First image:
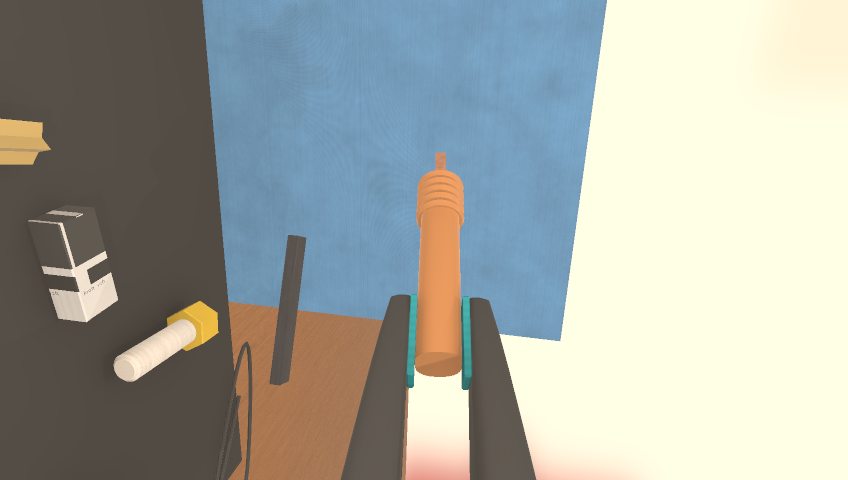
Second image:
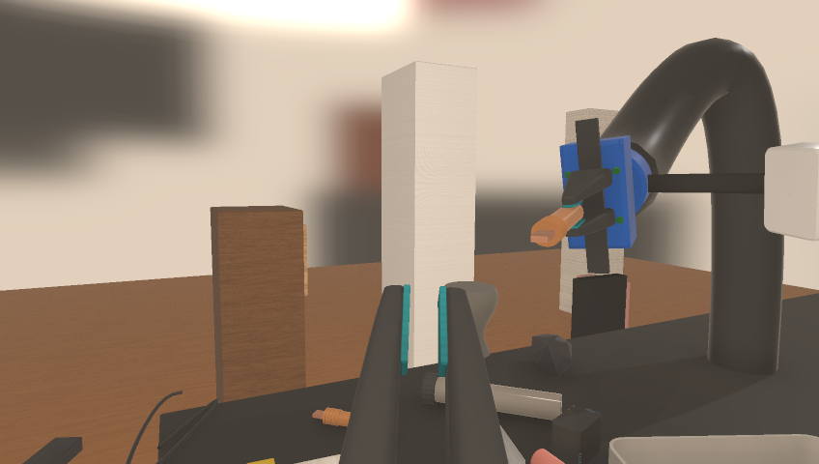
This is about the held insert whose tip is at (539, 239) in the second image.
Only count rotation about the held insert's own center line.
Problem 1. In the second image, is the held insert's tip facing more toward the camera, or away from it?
toward

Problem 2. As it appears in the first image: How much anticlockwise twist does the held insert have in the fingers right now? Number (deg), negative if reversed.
+3
